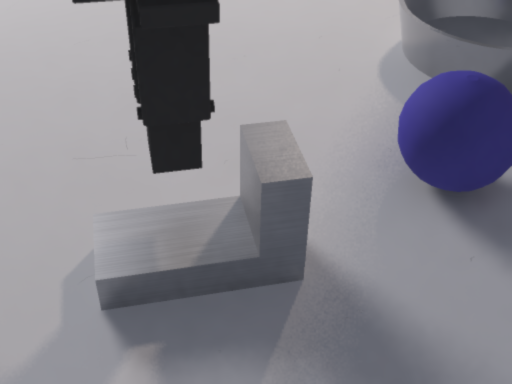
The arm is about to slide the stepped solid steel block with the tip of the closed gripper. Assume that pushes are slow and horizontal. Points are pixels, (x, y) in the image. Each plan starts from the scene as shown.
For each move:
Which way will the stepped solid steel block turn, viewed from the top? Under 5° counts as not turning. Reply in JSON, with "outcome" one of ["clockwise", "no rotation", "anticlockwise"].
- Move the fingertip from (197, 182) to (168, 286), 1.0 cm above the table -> {"outcome": "anticlockwise"}
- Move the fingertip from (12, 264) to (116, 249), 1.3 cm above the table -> {"outcome": "no rotation"}
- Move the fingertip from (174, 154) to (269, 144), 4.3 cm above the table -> {"outcome": "clockwise"}
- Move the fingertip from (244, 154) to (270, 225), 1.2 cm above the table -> {"outcome": "clockwise"}
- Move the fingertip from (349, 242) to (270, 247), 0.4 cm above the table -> {"outcome": "no rotation"}
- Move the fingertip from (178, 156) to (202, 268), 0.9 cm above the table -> {"outcome": "anticlockwise"}
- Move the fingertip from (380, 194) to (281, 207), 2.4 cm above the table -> {"outcome": "no rotation"}
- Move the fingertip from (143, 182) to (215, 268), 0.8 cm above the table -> {"outcome": "anticlockwise"}
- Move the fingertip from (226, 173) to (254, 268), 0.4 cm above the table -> {"outcome": "clockwise"}
